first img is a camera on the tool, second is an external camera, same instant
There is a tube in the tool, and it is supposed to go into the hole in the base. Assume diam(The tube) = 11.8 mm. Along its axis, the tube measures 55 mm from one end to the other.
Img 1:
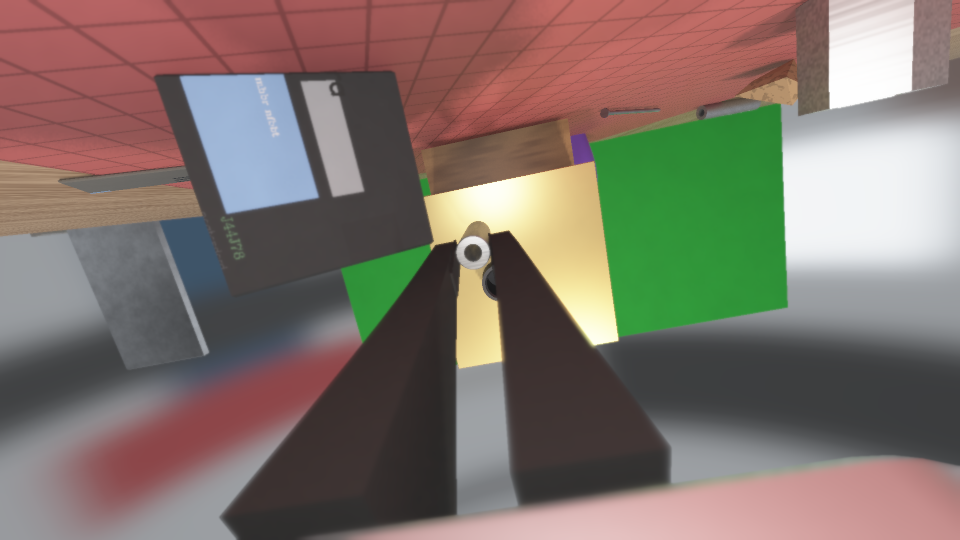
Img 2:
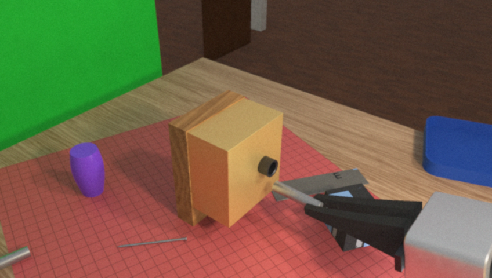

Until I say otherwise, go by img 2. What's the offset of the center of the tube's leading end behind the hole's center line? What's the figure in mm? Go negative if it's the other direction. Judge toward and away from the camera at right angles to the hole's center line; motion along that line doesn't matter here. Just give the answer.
22.7

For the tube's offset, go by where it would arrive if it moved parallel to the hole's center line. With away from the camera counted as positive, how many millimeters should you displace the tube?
-22.7 mm

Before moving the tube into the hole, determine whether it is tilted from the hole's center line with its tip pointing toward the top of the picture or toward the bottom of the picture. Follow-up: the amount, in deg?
0 degrees

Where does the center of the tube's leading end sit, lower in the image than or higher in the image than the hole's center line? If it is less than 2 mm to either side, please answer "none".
Lower

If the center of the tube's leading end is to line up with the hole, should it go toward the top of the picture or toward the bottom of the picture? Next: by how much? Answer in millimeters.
Up, 14.9 mm

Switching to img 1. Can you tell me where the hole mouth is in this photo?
[501, 283]

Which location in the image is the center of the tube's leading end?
[478, 233]

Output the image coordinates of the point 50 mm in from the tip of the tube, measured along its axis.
[473, 250]

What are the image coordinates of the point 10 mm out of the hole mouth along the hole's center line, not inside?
[502, 288]

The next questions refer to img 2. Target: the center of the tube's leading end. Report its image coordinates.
[275, 185]

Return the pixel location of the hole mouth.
[272, 168]

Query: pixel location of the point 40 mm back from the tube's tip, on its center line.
[307, 201]

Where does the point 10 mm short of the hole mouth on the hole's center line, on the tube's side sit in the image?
[280, 172]

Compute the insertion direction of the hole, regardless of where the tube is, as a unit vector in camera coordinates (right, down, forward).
[-0.79, -0.35, 0.51]

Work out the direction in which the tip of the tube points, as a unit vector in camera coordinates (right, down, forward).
[-0.79, -0.35, 0.51]

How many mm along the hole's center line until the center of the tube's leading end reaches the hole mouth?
0.1 mm

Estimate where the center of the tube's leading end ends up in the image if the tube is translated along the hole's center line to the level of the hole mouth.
[275, 185]

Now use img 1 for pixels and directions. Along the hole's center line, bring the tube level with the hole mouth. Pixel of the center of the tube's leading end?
[478, 233]

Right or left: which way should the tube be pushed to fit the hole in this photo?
It should be pushed to the right.

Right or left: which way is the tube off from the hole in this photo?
It's off to the left.
